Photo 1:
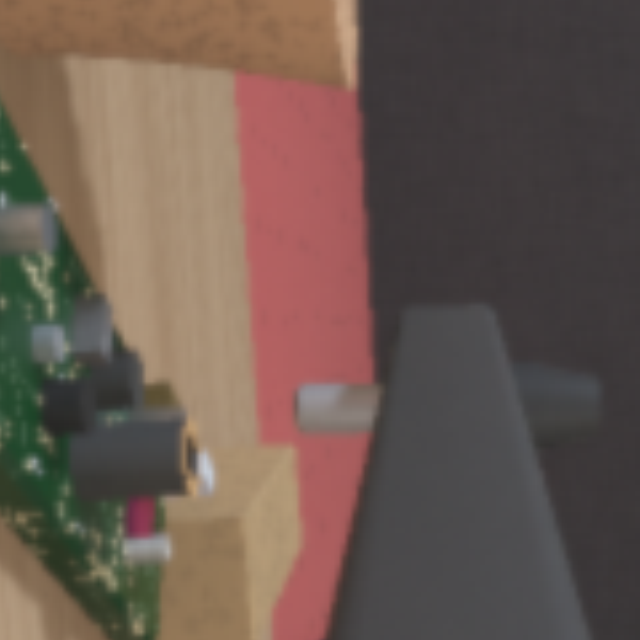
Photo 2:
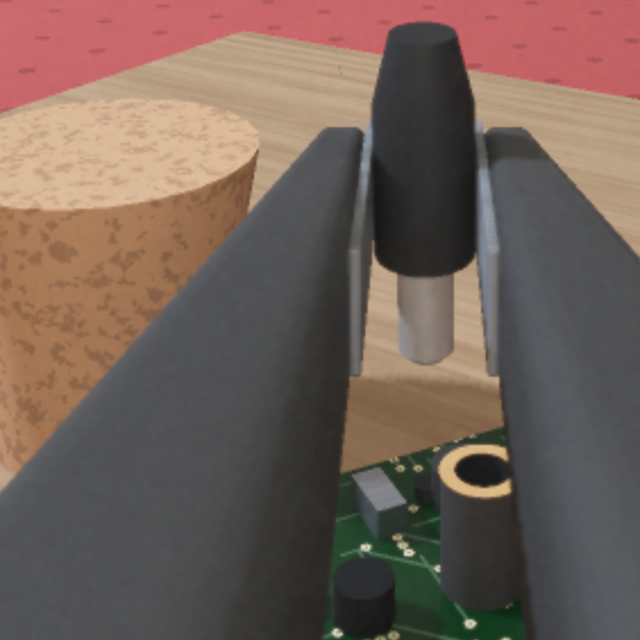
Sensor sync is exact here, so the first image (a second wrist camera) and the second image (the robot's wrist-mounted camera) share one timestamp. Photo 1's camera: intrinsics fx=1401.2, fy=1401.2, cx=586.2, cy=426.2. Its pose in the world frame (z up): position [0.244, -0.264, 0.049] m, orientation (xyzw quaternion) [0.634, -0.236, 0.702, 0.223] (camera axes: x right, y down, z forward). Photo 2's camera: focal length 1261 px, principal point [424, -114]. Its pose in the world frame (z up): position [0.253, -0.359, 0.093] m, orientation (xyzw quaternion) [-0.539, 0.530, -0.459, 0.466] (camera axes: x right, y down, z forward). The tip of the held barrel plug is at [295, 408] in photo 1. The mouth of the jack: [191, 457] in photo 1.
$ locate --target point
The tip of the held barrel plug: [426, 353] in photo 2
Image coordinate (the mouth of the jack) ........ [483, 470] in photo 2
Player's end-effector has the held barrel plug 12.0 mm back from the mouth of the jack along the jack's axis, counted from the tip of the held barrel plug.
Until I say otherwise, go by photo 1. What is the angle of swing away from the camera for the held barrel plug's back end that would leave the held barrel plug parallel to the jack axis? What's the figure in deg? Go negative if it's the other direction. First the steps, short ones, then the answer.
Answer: If it were straight, the held barrel plug would be seen about 83° from end-on
It's seen about 79° from end-on
Its back end leans 83 - 79 = 4° toward the camera, so its leading end points away from the camera
Answer: 4
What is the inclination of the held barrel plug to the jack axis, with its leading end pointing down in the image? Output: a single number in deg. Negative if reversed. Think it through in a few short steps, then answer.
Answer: Leading end at [295, 408]
30 mm back along its center line: [569, 406]
If it were straight, that would be at [568, 395]
The difference has a component of 11.0 px down in the image
At about 9.05 px/mm, that's 11.0 / 9.05 = 1.2 mm
Its back end leans asin(1.2 / 30) = 2° that way, so its leading end points up in the image
Answer: -2
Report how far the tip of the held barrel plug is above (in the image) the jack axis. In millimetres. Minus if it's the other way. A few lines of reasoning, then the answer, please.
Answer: Leading end at [295, 408], jack at [191, 457]
Gap along the axis ≈ 12.0 mm
Pushed straight in, it lands at [184, 414]
Its miss has a component of 43.7 px up in the image
Scale that way ≈ 9.11 px/mm
Offset = 43.7 / 9.11 = 4.8 mm
Answer: 4.8
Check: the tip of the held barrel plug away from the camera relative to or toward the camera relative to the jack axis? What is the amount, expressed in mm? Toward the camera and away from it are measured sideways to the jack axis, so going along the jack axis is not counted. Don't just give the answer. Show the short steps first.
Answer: Photo 1: leading end at [295, 408], jack at [191, 457]
Photo 2: leading end at [426, 353], jack at [483, 470]
Let g be the gap along the axis, d the offset away from photo 1's camera, and s the offset downward in photo 1
s ≈ -4.8 mm
In photo 1 it looks 11.2 mm out along the axis: 0.98 g + 0.19 d = 11.2
In photo 2 it looks -5.6 mm across the axis (right is positive): 0.58 d + 0.81 s = -5.6
Solving: g = 12.0 mm, d = -3.0 mm
Answer: Toward, 3.0 mm
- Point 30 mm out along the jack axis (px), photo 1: [463, 443]
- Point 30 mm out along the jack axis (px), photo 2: [485, 180]
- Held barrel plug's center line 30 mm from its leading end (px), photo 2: [422, 65]
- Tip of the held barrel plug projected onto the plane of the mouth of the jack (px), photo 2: [426, 466]
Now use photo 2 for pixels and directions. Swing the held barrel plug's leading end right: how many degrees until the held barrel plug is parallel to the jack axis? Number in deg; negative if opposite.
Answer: -1
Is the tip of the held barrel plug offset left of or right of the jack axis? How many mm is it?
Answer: Left, 5.6 mm
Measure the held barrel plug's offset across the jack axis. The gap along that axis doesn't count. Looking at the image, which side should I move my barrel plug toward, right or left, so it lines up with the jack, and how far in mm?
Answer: Right, 5.6 mm
